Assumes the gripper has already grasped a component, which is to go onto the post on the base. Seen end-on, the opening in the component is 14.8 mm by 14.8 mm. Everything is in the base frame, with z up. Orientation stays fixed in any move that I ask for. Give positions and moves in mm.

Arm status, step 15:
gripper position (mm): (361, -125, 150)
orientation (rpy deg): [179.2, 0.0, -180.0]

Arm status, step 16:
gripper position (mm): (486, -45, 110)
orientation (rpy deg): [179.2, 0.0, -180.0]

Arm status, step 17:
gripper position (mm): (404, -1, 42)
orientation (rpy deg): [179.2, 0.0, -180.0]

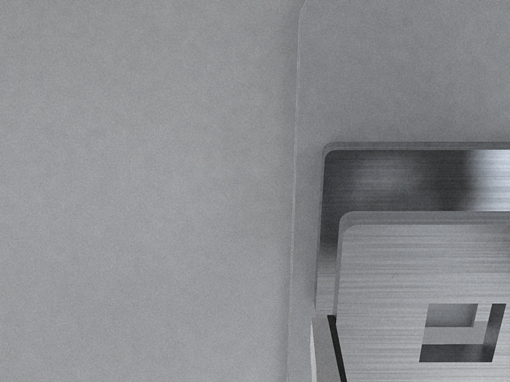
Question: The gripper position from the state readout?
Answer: (404, -1, 42)
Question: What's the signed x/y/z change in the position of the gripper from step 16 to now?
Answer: (-82, 44, -68)
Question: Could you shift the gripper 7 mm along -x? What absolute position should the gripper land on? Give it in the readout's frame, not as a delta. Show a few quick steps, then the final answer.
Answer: Now at (404, -1, 42)
Move by (-7, 0, 0)
x: 404 - 7 = 397
y: -1 + 0 = -1
z: 42 + 0 = 42
So: (397, -1, 42)
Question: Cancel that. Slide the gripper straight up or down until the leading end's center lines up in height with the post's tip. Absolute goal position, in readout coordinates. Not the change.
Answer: (404, -1, 40)
